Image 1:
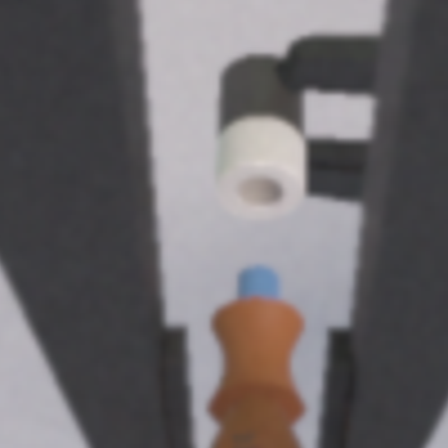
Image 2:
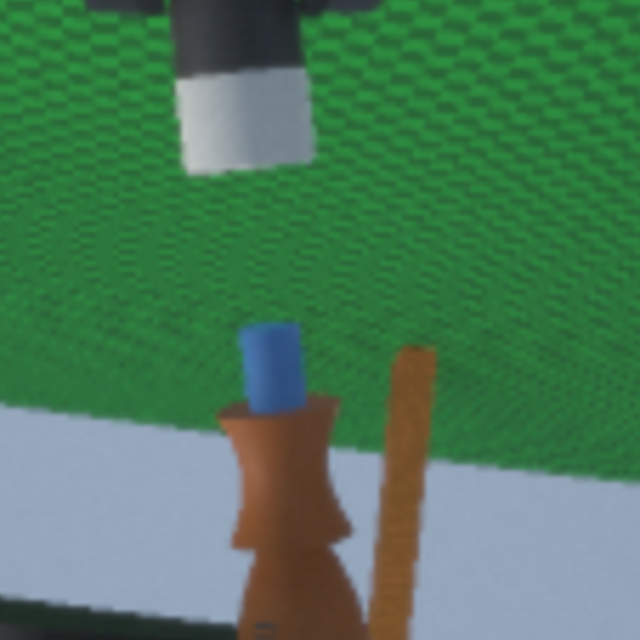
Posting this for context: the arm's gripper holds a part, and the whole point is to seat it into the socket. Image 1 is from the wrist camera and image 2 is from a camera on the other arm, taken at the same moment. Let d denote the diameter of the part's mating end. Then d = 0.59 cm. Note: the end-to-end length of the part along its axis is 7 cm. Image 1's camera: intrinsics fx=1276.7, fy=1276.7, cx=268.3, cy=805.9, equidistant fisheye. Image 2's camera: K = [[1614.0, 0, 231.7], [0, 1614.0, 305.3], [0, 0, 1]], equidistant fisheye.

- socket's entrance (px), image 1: (259, 192)
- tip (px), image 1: (258, 277)
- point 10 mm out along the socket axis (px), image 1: (258, 245)
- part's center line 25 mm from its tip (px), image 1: (256, 431)
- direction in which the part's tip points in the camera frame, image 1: [0.01, -0.97, 0.25]
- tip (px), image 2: (269, 326)
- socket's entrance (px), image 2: (251, 166)
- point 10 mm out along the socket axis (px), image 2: (262, 267)
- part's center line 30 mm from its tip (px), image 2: (300, 615)
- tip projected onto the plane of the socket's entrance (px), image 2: (251, 166)
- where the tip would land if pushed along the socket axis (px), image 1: (259, 192)

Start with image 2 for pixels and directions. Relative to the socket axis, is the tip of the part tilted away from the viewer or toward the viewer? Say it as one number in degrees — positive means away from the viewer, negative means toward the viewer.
0
